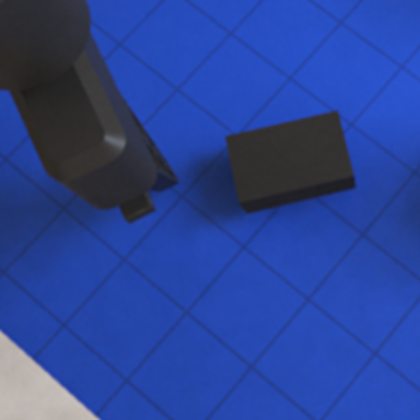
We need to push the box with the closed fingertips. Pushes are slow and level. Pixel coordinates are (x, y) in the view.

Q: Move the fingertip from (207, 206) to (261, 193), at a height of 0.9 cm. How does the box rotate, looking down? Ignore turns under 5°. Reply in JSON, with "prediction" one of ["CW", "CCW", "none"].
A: {"prediction": "CCW"}
